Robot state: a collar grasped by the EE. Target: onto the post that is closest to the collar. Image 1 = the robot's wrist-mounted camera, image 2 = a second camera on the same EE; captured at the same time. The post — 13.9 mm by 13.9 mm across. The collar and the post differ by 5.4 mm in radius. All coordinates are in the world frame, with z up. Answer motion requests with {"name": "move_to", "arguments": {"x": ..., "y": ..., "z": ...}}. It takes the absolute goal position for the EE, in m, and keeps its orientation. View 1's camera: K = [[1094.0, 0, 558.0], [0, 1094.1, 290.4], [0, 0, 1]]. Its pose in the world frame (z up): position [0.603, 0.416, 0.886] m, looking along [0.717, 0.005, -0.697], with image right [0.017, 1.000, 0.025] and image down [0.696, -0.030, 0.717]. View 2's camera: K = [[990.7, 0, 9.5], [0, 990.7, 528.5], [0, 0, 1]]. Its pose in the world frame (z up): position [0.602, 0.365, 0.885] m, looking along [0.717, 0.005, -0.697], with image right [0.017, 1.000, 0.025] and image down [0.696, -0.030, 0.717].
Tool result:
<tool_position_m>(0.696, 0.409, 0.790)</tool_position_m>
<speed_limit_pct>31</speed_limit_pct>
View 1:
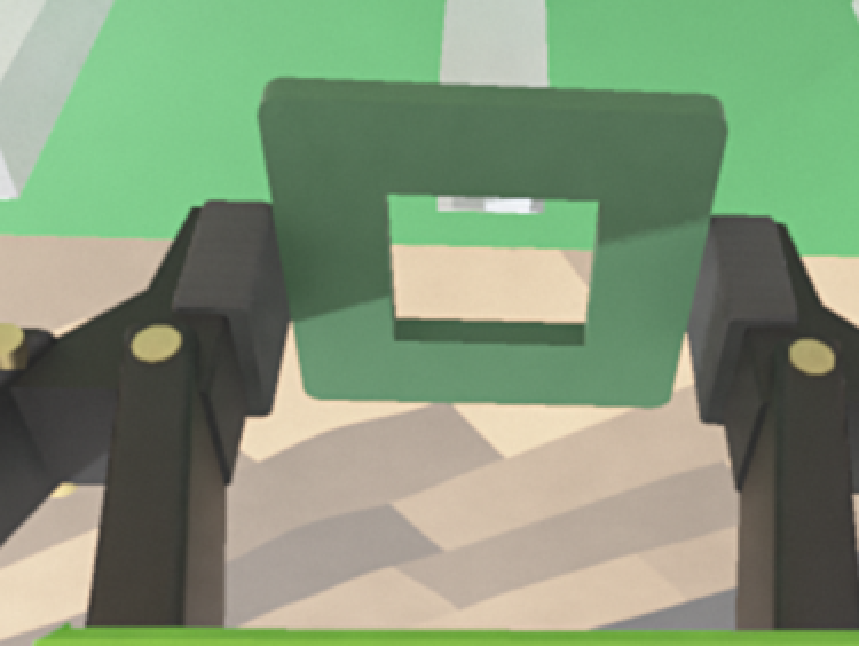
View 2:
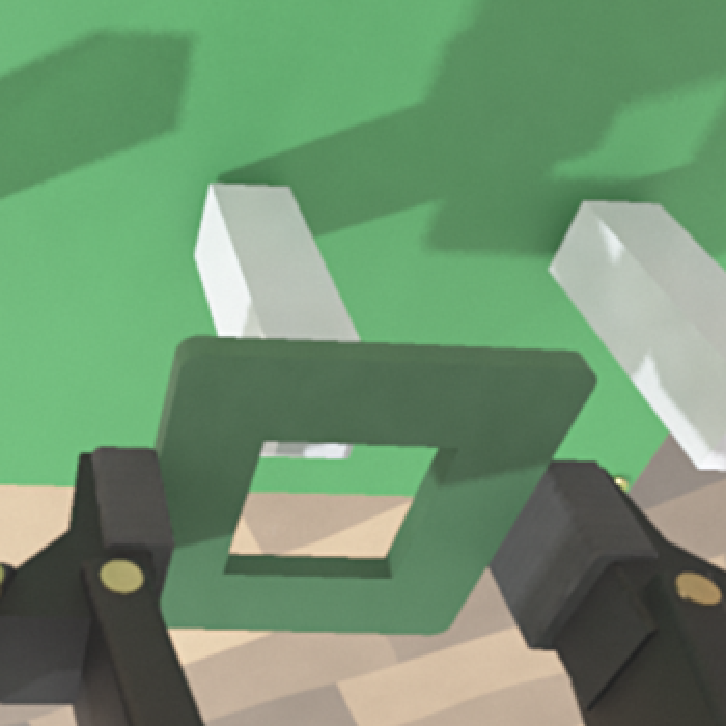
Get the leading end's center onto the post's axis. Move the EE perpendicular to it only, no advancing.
{"name": "move_to", "arguments": {"x": 0.691, "y": 0.409, "z": 0.790}}
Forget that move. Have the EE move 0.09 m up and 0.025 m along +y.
{"name": "move_to", "arguments": {"x": 0.696, "y": 0.434, "z": 0.880}}
